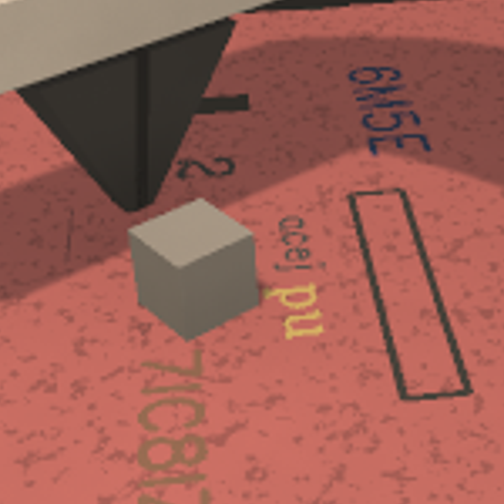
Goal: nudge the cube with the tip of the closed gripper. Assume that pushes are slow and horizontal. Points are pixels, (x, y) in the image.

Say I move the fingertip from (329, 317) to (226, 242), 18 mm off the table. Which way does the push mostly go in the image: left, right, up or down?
left

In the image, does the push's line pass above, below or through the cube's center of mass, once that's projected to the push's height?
Above it

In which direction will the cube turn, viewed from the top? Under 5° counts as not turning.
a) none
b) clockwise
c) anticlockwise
c
